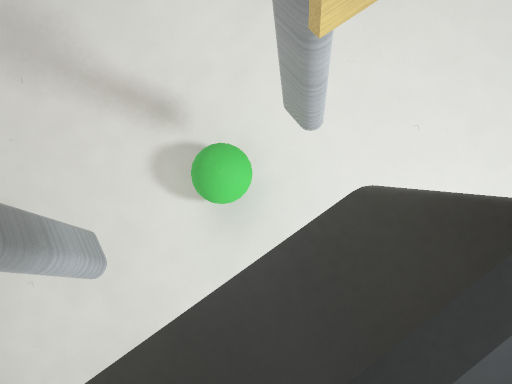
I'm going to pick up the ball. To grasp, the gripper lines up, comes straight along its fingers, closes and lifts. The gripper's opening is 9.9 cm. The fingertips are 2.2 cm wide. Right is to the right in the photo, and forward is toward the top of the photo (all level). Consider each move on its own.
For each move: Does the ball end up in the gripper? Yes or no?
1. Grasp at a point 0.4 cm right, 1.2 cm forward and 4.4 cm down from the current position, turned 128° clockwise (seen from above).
Yes
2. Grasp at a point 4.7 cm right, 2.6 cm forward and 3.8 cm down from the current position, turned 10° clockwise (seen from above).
No
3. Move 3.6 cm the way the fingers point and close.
No
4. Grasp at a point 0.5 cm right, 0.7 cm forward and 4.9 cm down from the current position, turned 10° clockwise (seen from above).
Yes
